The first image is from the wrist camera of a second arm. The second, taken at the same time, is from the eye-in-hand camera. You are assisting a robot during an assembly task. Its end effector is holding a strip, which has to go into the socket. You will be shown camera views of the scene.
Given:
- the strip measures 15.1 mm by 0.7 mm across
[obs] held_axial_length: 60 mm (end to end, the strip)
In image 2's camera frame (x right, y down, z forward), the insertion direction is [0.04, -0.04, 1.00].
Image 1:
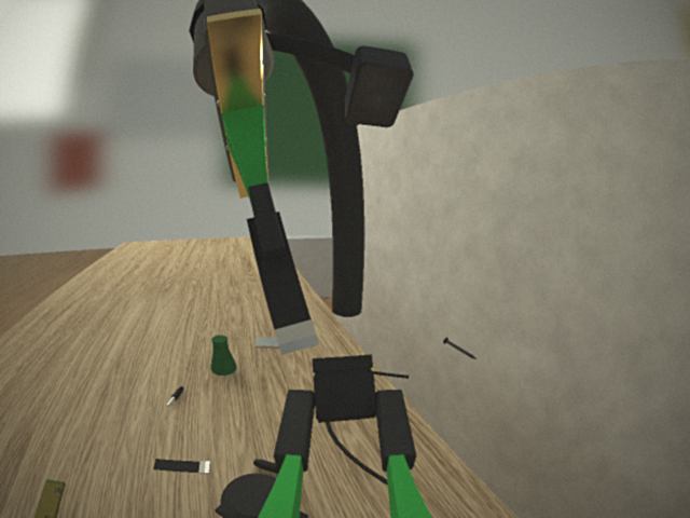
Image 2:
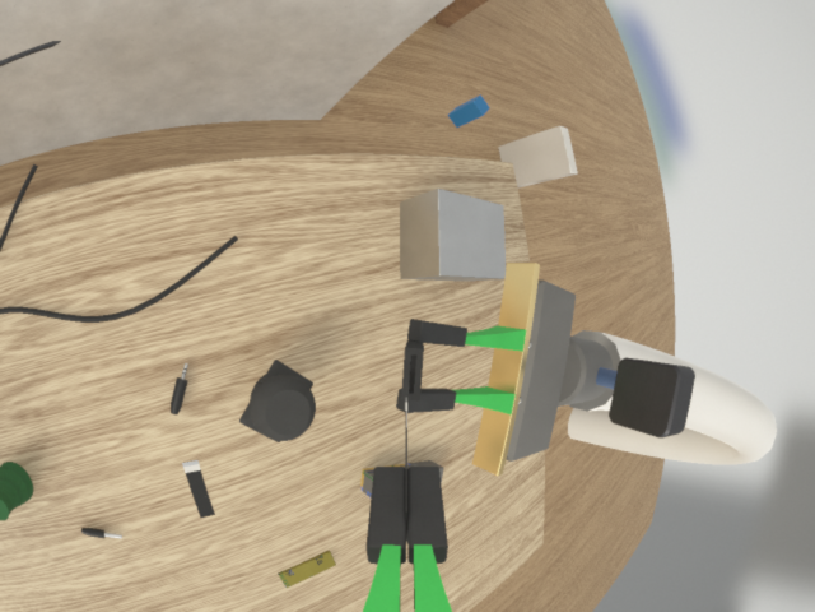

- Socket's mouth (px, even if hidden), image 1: (341,357)
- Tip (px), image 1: (300,349)
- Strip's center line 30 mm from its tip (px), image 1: (279,277)
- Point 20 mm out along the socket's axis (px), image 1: (337,306)
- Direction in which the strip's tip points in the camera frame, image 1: [0.32, 0.90, -0.30]
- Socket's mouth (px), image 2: (412,374)
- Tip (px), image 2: (406,412)
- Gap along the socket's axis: 4.0 mm
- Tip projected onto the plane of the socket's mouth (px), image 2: (406,409)
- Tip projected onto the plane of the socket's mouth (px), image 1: (301,359)
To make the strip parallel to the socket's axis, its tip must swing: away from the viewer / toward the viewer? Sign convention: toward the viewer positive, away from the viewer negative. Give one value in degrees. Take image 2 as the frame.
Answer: -14
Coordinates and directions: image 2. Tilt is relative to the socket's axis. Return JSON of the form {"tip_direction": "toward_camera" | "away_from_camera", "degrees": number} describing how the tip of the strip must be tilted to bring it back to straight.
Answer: {"tip_direction": "away_from_camera", "degrees": 14}
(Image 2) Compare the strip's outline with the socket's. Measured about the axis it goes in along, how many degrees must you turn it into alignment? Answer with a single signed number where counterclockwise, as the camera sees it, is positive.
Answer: -4 degrees
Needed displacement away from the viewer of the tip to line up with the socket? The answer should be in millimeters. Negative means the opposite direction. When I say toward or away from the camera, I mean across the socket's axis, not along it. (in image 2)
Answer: -15.3
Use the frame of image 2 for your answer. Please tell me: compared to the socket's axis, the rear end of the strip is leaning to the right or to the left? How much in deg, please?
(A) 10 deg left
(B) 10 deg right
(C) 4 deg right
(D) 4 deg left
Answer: C
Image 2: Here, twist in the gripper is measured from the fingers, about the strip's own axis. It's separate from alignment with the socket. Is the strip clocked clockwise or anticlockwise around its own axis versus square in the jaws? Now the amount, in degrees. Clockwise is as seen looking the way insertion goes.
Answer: Anticlockwise, 1 deg
